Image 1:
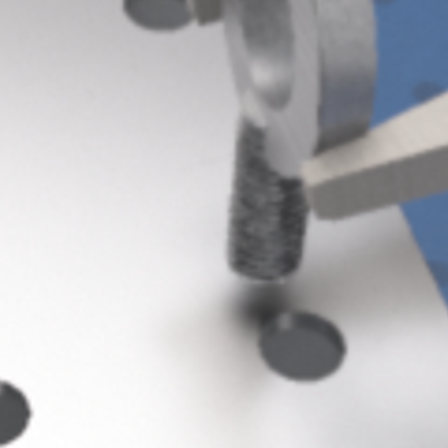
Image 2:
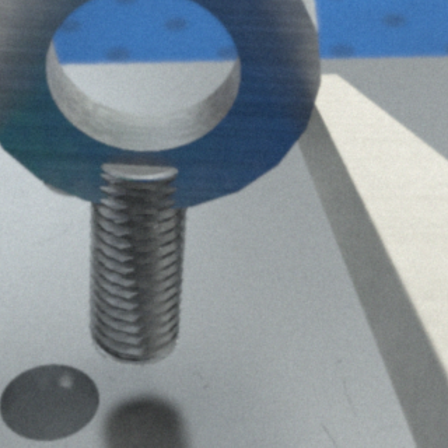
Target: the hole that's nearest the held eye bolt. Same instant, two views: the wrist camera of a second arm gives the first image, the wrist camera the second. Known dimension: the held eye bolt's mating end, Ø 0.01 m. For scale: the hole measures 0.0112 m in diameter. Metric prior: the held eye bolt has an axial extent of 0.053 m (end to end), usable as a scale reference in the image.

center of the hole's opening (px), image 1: [302, 346]
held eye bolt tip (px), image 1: [262, 257]
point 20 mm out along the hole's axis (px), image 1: [326, 245]
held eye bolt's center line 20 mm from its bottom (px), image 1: [278, 137]
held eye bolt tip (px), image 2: [134, 335]
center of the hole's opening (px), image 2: [49, 401]
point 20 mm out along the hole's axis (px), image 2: [30, 265]
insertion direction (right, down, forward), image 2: [0.08, 0.84, 0.54]
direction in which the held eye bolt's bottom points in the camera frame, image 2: [-0.01, 0.84, 0.54]
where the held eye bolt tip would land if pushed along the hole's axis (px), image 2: [137, 381]
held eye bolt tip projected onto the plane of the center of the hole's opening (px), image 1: [256, 292]
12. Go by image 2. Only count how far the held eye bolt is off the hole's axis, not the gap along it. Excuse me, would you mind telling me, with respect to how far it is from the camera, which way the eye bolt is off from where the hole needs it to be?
Too far from the camera
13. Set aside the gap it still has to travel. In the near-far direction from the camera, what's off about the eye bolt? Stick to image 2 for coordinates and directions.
It's too far from the camera.
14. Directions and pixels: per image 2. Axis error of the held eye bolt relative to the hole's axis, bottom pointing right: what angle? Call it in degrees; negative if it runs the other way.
-5
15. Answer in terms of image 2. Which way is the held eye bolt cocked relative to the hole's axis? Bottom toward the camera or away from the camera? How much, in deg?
1° away
